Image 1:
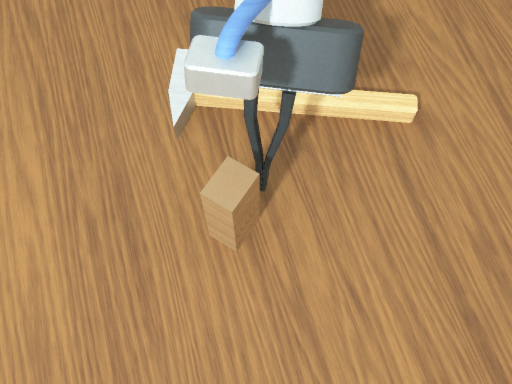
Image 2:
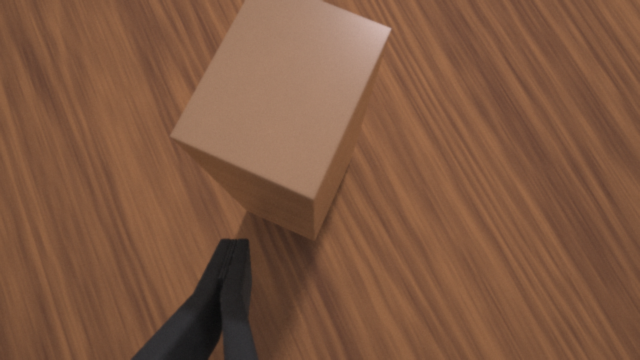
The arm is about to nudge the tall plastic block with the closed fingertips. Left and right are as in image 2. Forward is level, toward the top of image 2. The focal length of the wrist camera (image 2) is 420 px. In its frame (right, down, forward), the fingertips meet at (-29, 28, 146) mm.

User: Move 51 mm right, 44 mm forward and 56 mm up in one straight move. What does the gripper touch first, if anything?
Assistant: The tall plastic block

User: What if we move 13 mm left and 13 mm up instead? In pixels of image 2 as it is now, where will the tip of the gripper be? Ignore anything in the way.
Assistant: (186, 260)

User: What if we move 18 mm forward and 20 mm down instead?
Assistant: (247, 218)

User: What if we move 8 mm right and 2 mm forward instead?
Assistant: (259, 255)

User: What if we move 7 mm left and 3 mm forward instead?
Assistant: (217, 254)

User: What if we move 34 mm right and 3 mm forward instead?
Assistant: (334, 251)

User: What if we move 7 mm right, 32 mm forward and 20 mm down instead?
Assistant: (264, 184)
